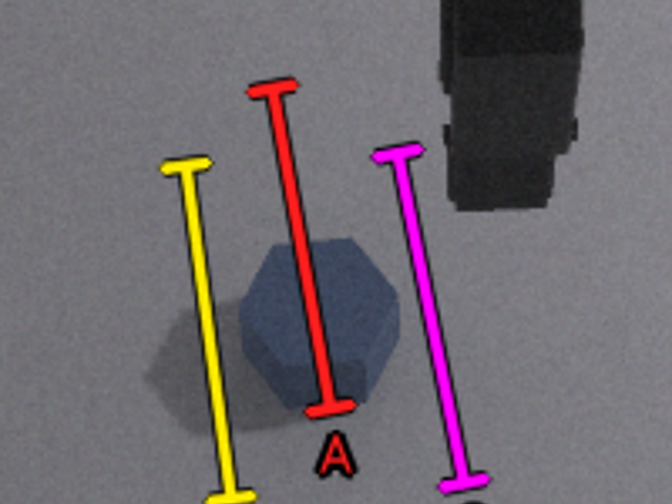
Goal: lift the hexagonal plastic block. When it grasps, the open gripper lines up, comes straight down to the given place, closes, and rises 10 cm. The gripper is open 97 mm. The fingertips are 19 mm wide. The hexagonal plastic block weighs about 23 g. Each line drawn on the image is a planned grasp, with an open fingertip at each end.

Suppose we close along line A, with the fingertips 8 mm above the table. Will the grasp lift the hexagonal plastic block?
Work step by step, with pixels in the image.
Open fingertips: [272, 88] and [330, 408]
Way in: clear.
The fingers overlap it by 15 mm from their tips.
Width at the pads: 34 mm
Once gripped, the pads press on it head-on.
Weight: about 23 g
Center of mass: [319, 323], 1 mm horizontally from the middle of where it's gripped
The pads can hold that.
Answer: Yes.
